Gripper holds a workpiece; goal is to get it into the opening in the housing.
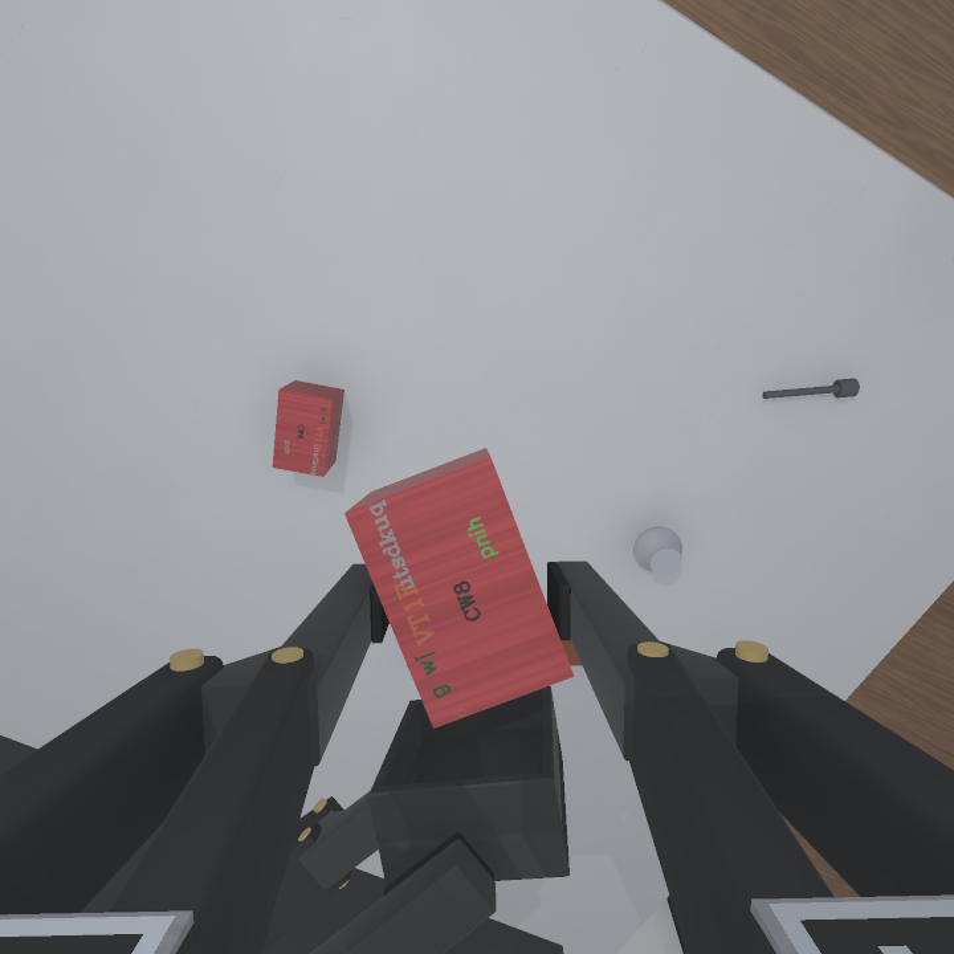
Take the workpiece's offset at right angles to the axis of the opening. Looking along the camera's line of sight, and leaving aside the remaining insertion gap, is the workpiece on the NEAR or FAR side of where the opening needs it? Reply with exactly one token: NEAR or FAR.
FAR
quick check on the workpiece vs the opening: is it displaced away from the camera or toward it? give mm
away from the camera, 1.4 mm
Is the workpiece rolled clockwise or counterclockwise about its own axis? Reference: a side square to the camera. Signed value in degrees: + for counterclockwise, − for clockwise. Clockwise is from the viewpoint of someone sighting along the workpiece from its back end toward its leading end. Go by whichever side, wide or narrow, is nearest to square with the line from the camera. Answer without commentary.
-7
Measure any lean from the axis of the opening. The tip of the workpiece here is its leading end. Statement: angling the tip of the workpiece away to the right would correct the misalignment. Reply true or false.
false
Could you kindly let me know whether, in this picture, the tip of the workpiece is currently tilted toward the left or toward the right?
The tip is tilted toward the right.
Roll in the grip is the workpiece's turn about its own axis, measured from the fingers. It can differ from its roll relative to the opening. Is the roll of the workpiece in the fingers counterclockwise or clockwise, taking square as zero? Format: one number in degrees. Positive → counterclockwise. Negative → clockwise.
0
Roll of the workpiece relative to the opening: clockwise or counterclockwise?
counterclockwise
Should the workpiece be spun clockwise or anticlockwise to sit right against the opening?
clockwise
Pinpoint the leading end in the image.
x=499, y=669
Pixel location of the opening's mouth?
x=470, y=733
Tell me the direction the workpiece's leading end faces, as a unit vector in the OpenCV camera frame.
[0.36, 0.93, 0.11]
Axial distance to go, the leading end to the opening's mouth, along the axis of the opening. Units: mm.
14.2 mm
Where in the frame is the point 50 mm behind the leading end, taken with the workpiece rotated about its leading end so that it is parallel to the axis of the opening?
x=466, y=474
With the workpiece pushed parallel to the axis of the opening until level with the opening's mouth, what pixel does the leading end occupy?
x=508, y=722
